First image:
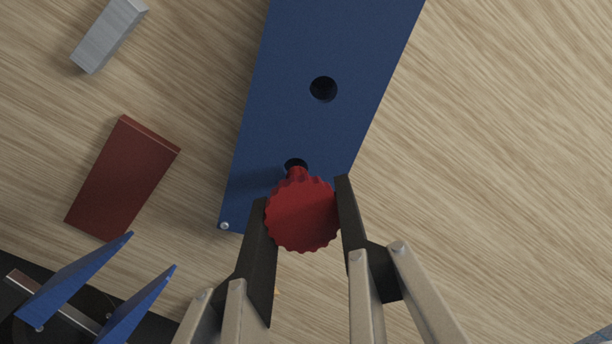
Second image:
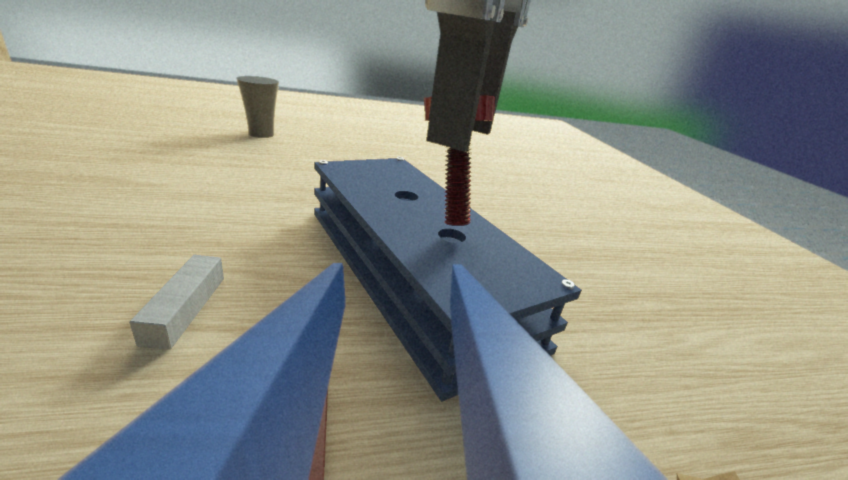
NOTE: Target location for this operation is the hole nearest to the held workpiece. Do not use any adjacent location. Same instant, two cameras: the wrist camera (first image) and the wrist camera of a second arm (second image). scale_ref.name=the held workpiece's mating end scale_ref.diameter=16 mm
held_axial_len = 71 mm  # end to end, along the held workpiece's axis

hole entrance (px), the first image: (295, 168)
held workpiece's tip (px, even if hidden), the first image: (297, 176)
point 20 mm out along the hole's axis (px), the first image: (295, 184)
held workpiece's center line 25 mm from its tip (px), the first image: (299, 188)
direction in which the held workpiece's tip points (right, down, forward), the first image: [-0.07, -0.27, 0.96]
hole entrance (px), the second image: (452, 235)
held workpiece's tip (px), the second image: (457, 223)
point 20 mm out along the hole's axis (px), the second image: (458, 205)
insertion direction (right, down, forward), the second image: [-0.14, 0.86, 0.49]
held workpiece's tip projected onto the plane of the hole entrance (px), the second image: (454, 235)
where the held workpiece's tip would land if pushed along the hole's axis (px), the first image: (297, 170)

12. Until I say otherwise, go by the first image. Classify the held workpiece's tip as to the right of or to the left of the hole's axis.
right

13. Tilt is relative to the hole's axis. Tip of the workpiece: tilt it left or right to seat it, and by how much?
Right by 3.2°

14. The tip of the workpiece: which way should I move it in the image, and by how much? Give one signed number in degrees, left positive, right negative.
-3.2°

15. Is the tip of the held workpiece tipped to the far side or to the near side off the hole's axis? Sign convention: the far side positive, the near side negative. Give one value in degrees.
+15.5

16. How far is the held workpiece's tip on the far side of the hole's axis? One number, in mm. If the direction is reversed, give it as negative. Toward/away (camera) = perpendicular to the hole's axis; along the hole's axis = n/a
+1

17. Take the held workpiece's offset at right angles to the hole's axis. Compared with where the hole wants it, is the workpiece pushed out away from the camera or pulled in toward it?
Pushed out

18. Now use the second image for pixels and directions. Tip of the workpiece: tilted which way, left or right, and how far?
10.6° to the right

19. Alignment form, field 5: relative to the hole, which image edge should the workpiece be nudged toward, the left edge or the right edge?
Left edge

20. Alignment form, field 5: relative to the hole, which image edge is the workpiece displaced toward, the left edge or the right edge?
Right edge
